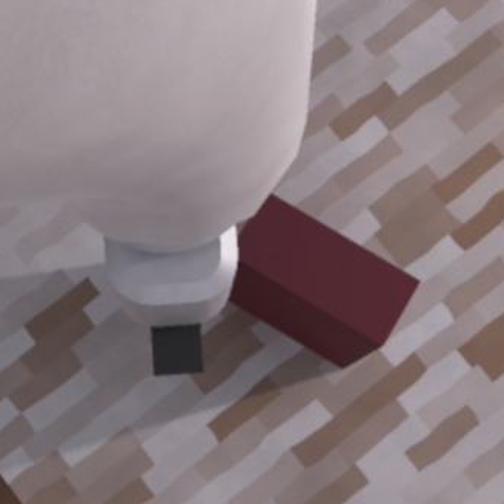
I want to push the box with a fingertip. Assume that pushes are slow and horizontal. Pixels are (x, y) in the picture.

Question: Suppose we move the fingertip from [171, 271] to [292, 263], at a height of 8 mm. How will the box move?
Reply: It slides, and turns clockwise by about 20° (seen from above).
